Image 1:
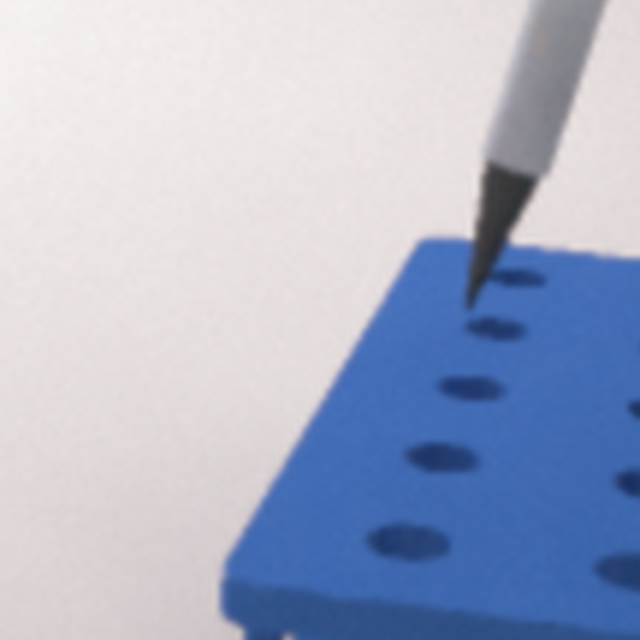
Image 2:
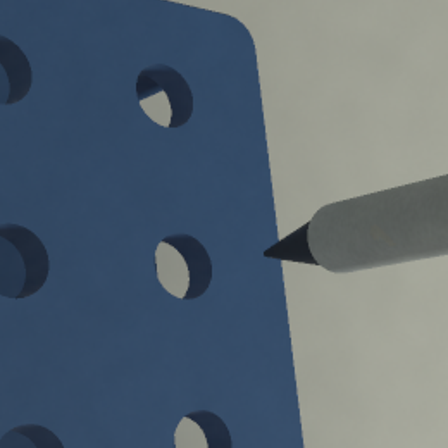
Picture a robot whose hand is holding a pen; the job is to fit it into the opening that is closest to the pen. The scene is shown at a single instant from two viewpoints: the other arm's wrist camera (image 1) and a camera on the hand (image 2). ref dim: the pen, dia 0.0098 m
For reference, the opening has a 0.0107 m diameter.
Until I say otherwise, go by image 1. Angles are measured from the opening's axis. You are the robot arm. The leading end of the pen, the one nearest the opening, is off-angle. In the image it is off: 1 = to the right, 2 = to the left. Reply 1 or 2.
2
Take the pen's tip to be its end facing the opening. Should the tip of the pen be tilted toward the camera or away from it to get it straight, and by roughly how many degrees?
Away from the camera, 5°
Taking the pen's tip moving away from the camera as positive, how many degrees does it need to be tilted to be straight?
5°
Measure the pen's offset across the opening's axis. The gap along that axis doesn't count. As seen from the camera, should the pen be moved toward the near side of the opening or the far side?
near
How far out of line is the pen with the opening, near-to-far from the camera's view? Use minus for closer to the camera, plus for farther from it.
+2.4 mm
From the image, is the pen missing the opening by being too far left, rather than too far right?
No
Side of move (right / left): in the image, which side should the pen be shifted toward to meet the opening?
Left
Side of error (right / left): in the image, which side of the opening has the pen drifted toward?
Right
